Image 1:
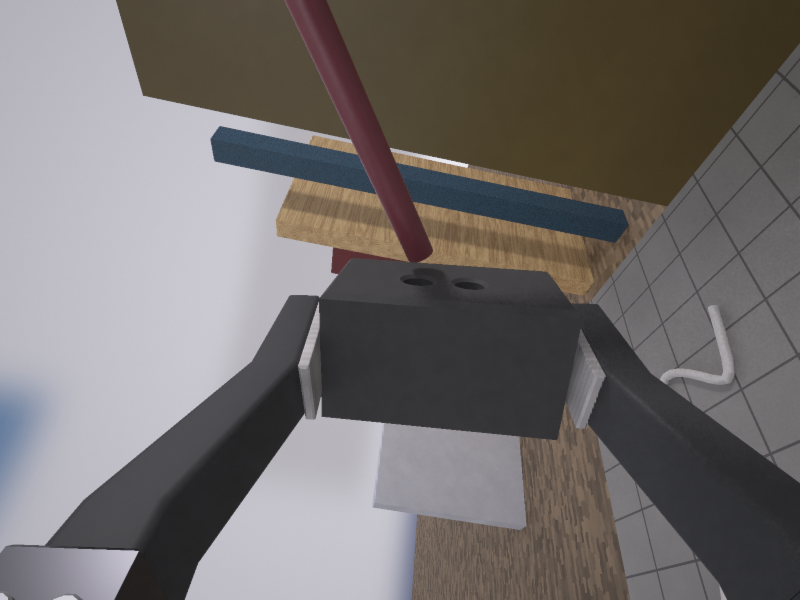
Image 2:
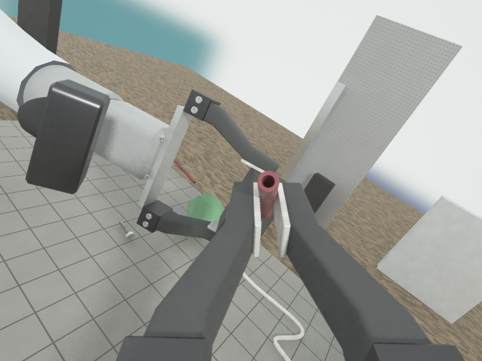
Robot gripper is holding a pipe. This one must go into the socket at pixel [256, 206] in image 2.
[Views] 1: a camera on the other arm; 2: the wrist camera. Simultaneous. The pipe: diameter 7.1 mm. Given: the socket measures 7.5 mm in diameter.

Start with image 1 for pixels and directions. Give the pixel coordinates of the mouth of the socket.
x=418, y=279
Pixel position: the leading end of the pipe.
x=420, y=254
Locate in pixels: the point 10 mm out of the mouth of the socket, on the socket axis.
x=420, y=240
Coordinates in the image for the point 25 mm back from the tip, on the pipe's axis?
x=381, y=167
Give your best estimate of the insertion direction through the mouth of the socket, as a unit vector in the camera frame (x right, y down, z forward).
[-0.04, 0.93, 0.36]
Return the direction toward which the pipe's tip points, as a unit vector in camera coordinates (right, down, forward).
[0.38, 0.74, 0.56]
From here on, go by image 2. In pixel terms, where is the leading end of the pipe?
x=266, y=213
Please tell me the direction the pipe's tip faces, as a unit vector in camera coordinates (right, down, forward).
[0.09, 0.22, 0.97]
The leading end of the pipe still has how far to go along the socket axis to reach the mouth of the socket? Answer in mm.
4.4 mm
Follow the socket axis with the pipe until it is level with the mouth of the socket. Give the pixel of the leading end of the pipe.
x=265, y=211
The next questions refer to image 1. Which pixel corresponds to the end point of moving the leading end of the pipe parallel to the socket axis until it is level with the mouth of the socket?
x=419, y=270
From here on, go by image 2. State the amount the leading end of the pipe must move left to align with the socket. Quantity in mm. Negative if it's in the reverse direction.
6.7
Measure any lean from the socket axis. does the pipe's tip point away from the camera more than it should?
yes
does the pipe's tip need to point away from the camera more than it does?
no
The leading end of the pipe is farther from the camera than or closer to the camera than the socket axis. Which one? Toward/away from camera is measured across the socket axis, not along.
farther
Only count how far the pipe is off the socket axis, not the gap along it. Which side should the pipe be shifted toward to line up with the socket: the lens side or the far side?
the lens side
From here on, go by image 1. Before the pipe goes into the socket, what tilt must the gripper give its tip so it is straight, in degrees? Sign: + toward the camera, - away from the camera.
+18°
